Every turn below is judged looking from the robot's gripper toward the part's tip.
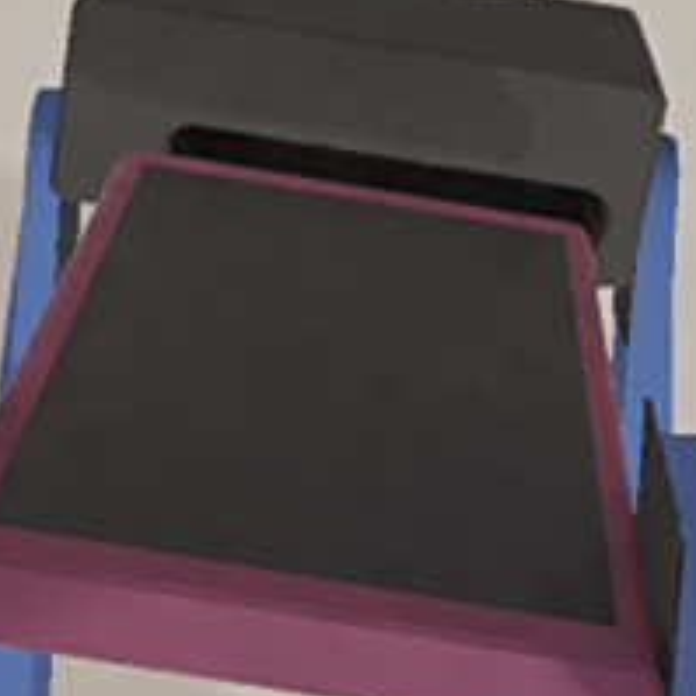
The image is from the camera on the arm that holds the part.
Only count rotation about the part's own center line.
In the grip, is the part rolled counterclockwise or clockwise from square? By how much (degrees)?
7.2° clockwise
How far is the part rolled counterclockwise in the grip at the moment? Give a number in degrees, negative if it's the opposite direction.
-7.2
